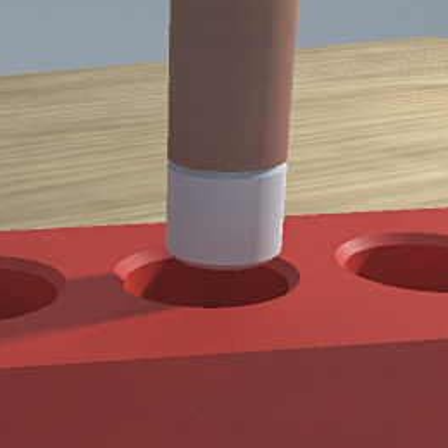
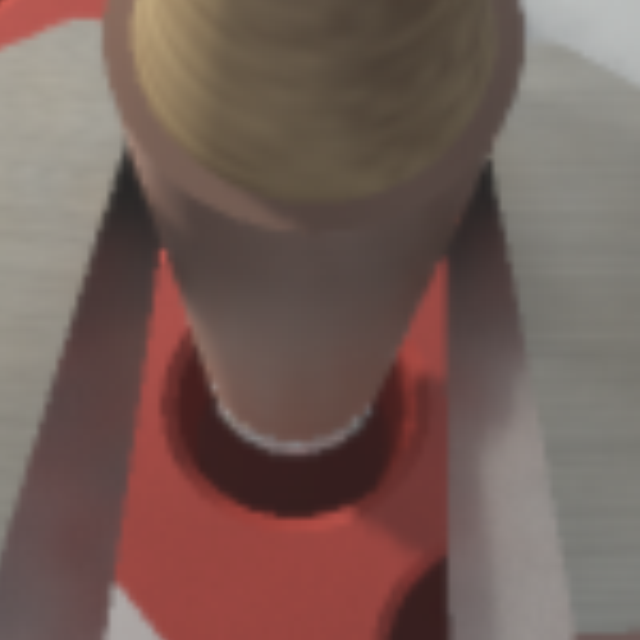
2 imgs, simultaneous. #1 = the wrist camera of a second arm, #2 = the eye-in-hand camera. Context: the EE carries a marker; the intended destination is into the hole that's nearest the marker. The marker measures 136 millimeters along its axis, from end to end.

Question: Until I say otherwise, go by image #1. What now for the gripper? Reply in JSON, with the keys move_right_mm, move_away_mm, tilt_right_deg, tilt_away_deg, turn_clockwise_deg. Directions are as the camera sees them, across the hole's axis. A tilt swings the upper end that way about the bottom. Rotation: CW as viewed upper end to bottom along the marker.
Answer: {"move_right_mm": -2.3, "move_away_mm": 1.0, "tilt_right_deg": 0, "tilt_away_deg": 0, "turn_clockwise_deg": 0}
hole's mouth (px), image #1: (205, 273)
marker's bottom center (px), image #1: (222, 253)
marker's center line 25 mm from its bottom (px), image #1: (230, 69)
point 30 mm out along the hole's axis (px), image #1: (213, 56)
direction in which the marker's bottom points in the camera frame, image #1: [0.02, 0.90, 0.44]
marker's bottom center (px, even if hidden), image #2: (295, 375)
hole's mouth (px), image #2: (296, 403)
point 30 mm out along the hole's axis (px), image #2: (299, 364)
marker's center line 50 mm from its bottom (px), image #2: (300, 285)
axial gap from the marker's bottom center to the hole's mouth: 3 mm
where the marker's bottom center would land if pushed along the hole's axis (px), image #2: (295, 379)
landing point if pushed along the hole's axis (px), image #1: (221, 275)

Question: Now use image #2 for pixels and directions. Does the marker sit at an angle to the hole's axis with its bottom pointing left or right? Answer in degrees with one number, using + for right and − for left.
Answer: 0
